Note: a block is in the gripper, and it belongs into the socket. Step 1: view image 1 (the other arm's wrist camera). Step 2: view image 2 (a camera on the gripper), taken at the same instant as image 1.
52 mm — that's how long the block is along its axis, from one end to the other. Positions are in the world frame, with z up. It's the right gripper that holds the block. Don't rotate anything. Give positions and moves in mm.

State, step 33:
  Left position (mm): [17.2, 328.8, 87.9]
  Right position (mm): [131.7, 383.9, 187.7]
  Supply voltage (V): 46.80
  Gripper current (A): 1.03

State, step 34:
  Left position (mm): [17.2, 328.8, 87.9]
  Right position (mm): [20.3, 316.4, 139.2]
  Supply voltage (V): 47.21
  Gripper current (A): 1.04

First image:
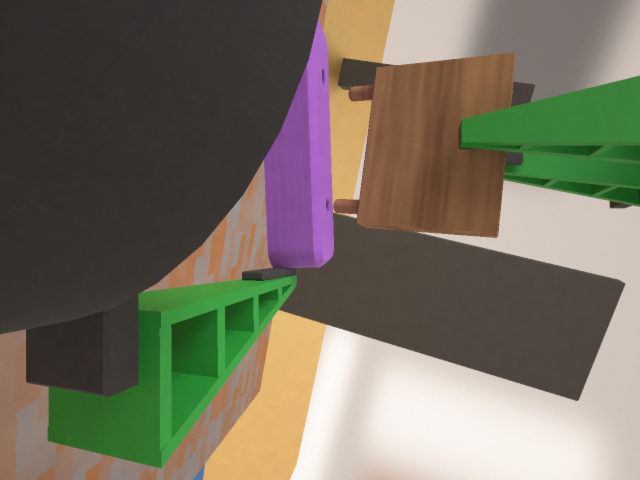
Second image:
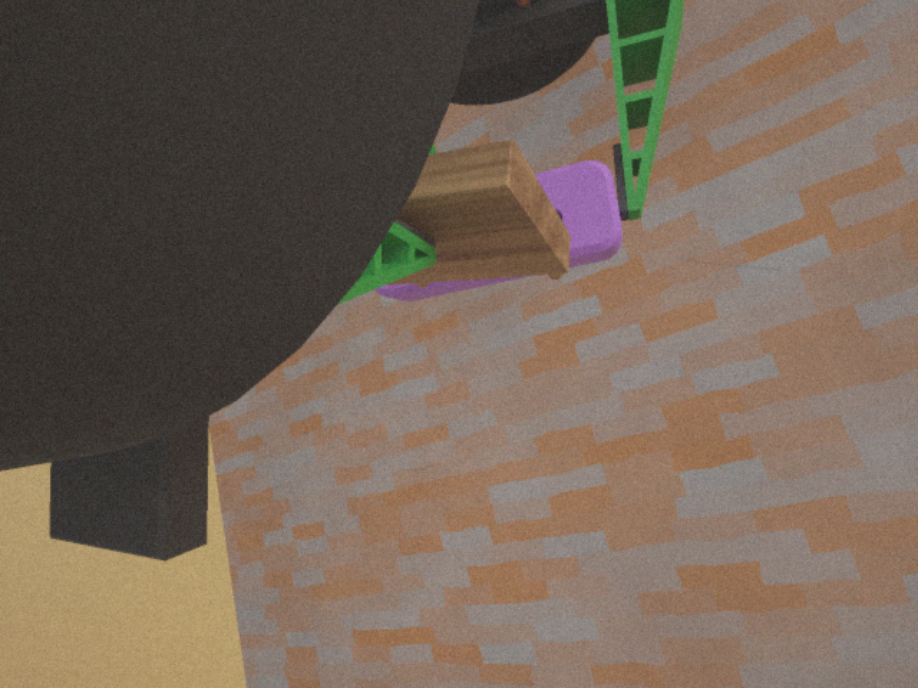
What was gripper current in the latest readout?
1.04 A
